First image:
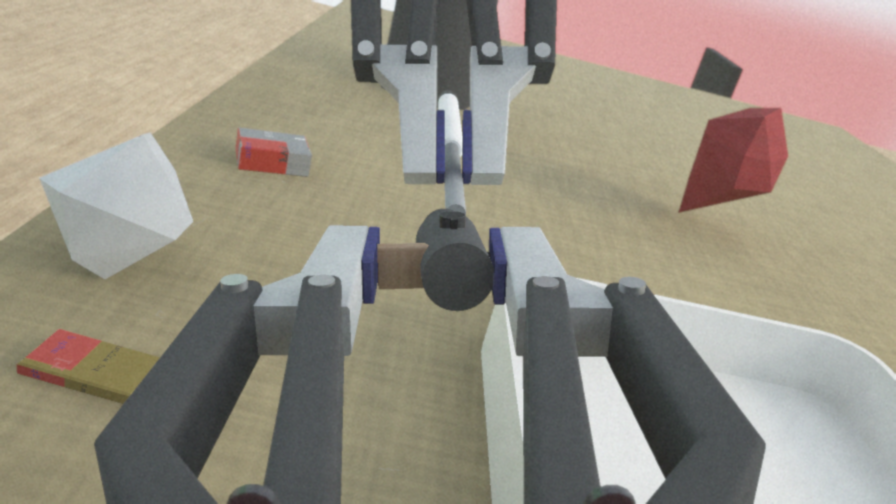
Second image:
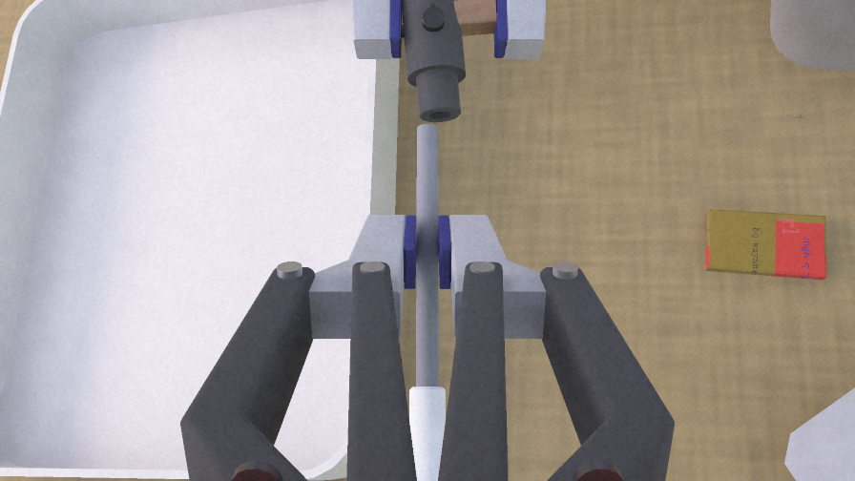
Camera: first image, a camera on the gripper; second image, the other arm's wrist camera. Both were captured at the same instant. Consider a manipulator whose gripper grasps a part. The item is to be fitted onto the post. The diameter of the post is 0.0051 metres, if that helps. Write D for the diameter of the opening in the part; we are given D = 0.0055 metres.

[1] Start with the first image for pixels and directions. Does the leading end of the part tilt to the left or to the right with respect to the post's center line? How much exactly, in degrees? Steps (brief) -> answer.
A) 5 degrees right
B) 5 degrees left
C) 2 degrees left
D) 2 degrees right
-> Leading end at [443, 228]
30 mm back along its center line: [456, 270]
If it were straight, that would be at [444, 280]
The difference has a component of 12.5 px to the right
At about 4.86 px/mm, that's 12.5 / 4.86 = 2.6 mm
Its rear end leans asin(2.6 / 30) = 5° that way, so its leading end points to the left
Final answer: B
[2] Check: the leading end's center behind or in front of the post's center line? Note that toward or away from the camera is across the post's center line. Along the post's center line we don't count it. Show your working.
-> The first image: leading end at [443, 228], post at [455, 213]
The second image: leading end at [440, 115], post at [427, 128]
Let g be the gap along the axis, d the offset away from the first image's camera, and s the offset to the right in the first image
s ≈ -3.3 mm
In the first image it looks 3.4 mm out along the axis: 0.34 g + 0.94 d + 0.02 s = 3.4
In the second image it looks 3.1 mm out along the axis: 0.92 g - 0.39 d + 0.02 s = 3.1
Solving: g = 4.3 mm, d = 2.1 mm
Final answer: behind
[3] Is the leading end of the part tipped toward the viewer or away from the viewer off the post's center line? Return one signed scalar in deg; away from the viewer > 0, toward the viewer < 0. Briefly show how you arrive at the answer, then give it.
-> If it were straight, the part would be seen about 21° from end-on
It's seen about 18° from end-on
Its rear end leans 21 - 18 = 3° toward the viewer, so its leading end points away from the viewer
Final answer: 3
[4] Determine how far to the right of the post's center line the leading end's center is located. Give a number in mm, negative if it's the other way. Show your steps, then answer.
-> Leading end at [443, 228], post at [455, 213]
Gap along the axis ≈ 4.3 mm
Pushed straight on, it lands at [443, 222]
Its miss has a component of 13.1 px to the left
Scale that way ≈ 4.03 px/mm
Offset = 13.1 / 4.03 = 3.3 mm
Final answer: -3.3
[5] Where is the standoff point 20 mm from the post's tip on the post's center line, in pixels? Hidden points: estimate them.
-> [457, 244]
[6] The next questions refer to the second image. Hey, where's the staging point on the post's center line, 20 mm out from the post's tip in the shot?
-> [427, 53]
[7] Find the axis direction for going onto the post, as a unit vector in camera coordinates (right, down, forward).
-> [0.00, 0.97, -0.25]
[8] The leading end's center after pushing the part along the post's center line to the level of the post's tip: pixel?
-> [440, 131]
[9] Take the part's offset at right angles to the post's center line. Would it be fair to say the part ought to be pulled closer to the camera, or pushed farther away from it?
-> pulled
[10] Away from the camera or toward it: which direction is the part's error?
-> Away from the camera.
